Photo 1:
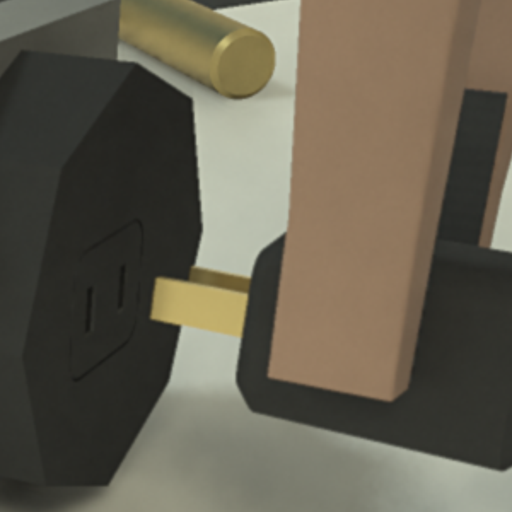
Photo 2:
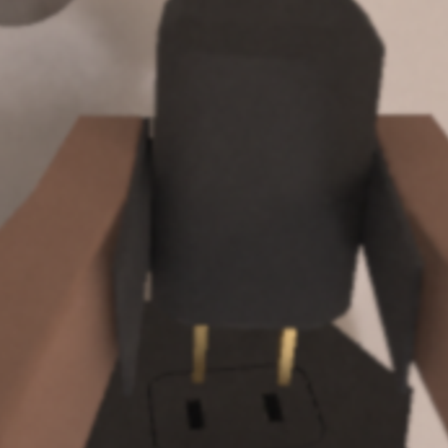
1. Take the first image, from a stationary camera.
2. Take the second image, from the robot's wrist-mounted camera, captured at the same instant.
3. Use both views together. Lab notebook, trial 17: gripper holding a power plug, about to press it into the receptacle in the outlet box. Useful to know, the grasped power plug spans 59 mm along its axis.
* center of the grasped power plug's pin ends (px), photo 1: (171, 291)
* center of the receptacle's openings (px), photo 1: (107, 299)
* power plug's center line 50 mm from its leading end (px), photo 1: (497, 357)
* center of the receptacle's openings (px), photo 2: (234, 409)
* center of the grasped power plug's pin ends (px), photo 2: (240, 372)
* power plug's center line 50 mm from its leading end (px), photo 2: (265, 65)
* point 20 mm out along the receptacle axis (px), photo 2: (234, 312)
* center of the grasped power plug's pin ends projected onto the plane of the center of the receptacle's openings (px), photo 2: (239, 422)
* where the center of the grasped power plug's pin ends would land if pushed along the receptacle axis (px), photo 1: (107, 279)
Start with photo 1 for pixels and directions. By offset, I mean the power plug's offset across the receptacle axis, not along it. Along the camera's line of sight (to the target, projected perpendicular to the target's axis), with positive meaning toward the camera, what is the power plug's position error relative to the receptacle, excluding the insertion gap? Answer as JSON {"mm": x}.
{"mm": 2}
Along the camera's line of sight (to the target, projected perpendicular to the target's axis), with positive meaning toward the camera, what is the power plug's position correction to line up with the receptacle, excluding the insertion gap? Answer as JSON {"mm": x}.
{"mm": -2}
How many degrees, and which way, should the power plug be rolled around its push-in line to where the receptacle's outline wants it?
8° counterclockwise.
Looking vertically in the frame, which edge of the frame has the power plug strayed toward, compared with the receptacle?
The top edge
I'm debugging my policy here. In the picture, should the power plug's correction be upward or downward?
Downward
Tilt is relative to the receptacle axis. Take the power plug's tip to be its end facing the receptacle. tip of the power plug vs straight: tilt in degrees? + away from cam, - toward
+3°
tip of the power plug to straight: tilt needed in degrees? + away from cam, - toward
-3°
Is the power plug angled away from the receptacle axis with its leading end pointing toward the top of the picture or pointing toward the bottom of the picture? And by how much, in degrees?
up, 1 degree
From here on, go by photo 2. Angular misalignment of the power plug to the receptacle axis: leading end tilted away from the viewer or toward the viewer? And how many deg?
toward, 1 degree
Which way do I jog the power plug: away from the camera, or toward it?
away
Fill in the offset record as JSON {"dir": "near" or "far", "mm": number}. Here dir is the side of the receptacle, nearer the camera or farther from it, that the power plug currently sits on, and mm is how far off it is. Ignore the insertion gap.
{"dir": "near", "mm": 3}
